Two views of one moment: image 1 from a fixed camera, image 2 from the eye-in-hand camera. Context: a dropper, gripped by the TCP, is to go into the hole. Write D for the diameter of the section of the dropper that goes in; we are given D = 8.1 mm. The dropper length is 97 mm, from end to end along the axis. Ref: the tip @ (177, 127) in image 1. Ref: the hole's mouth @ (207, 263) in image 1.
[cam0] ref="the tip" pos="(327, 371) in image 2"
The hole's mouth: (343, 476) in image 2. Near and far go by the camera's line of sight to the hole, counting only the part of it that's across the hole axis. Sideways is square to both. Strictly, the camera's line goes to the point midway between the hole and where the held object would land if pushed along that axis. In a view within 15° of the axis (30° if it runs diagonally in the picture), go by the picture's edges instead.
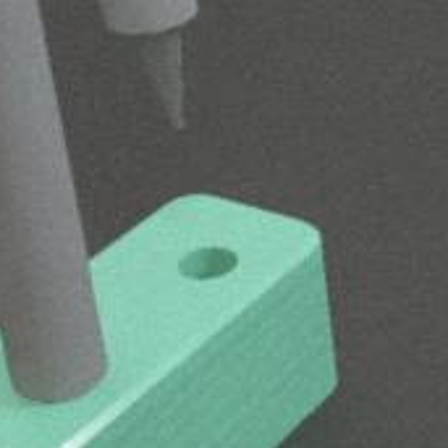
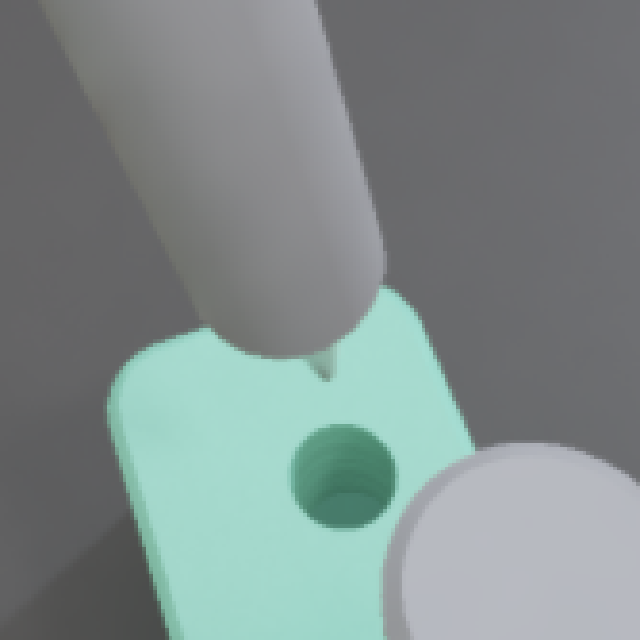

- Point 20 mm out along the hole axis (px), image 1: (192, 163)
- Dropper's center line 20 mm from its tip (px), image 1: (151, 14)
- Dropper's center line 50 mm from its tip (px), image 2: (195, 35)
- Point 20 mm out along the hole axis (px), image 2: (332, 391)
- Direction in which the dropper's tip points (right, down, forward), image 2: [0.23, 0.59, 0.77]
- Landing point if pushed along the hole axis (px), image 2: (342, 492)
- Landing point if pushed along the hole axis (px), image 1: (199, 266)
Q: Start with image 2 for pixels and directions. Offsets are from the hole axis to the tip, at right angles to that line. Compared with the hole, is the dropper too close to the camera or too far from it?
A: Too close
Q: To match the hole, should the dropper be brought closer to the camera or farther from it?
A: Farther
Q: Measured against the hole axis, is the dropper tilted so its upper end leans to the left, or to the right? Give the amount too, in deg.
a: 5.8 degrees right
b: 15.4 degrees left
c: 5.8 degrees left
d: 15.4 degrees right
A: c
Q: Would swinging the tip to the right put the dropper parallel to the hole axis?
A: No
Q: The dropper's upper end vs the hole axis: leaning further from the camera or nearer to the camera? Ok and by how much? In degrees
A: Nearer, 0.4 degrees
